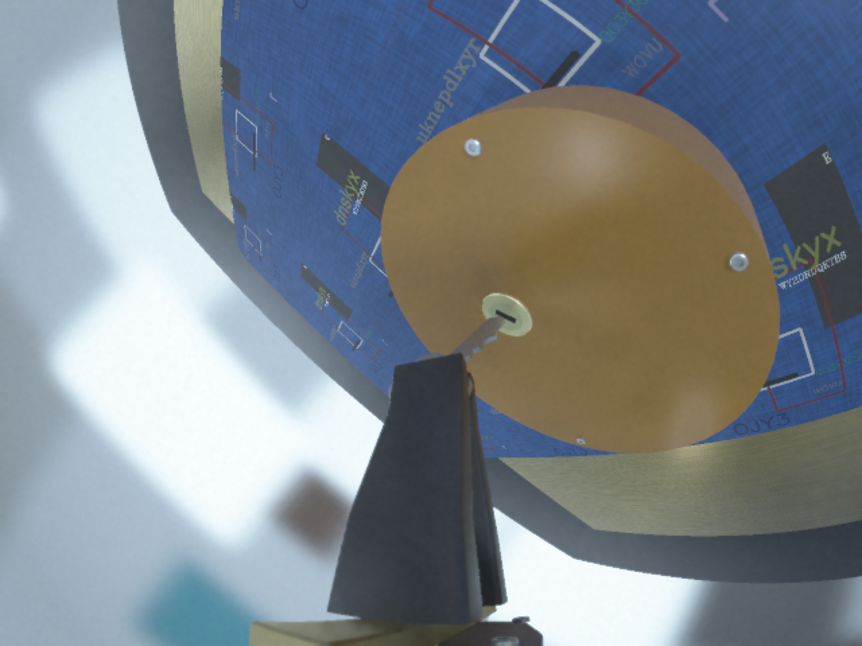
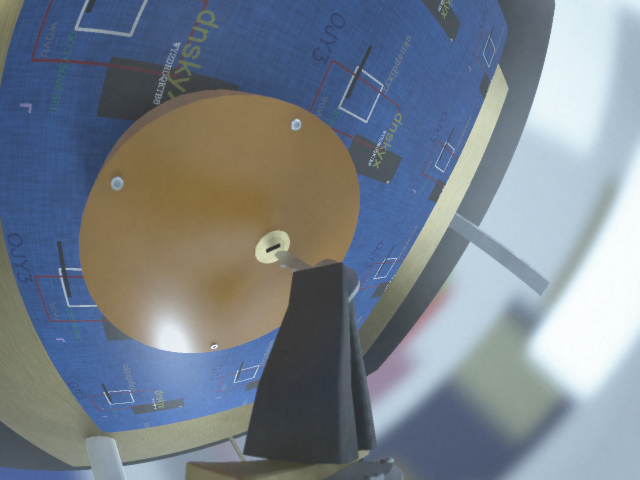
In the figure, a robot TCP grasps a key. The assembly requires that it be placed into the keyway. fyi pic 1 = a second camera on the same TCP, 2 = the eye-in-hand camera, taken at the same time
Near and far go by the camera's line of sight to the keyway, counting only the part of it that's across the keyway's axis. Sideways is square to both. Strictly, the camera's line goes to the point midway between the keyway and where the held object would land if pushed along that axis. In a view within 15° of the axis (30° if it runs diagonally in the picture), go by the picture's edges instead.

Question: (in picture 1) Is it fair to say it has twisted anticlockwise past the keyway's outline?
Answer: Yes
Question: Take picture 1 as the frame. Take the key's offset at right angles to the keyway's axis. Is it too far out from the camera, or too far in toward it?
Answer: Too far in toward the camera, 1.9 mm.
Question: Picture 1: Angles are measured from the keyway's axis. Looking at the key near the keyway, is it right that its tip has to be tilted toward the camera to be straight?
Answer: No
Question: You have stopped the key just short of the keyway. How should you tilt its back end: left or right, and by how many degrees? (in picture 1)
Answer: Right, 10°
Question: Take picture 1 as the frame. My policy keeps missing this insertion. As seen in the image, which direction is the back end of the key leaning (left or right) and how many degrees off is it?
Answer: Left, 10 degrees
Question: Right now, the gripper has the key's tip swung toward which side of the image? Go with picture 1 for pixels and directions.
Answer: Right
